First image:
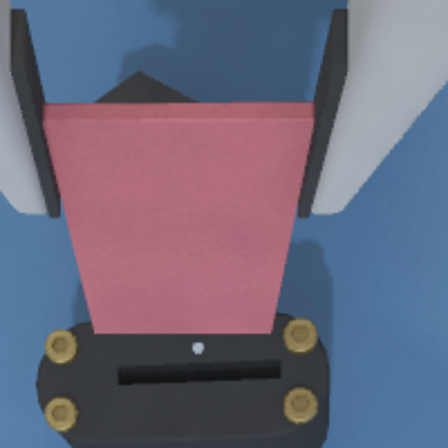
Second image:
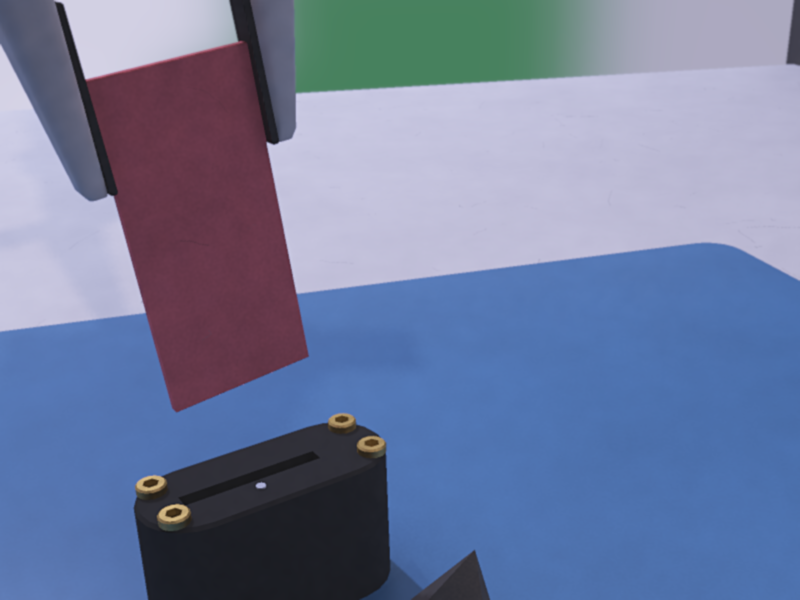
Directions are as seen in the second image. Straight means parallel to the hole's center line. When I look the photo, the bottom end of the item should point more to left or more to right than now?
left
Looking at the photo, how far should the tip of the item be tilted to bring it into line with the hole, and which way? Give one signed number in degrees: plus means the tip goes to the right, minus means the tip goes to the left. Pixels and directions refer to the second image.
-7°
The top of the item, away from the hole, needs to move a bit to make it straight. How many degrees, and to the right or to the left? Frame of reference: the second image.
7° to the right
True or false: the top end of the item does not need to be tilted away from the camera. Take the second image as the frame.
False
